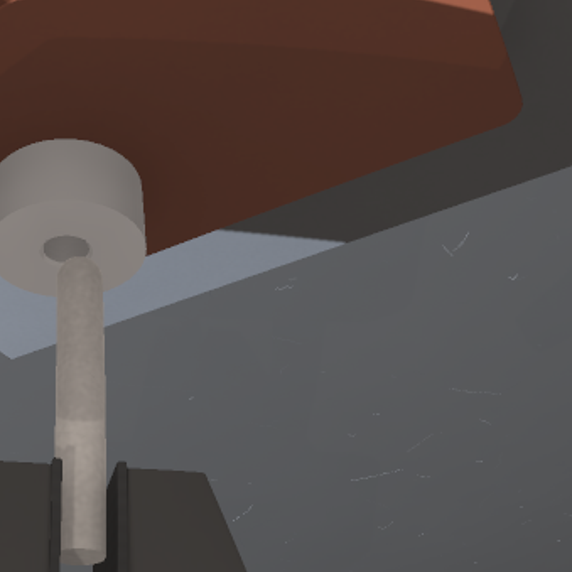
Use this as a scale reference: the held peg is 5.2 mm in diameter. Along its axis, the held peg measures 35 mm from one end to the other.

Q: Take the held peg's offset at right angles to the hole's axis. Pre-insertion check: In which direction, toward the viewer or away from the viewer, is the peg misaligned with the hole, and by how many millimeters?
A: Toward the viewer, 2 mm
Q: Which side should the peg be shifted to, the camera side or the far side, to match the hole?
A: The far side, 2 mm.
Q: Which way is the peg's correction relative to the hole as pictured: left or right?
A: Left
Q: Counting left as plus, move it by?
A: 2 mm
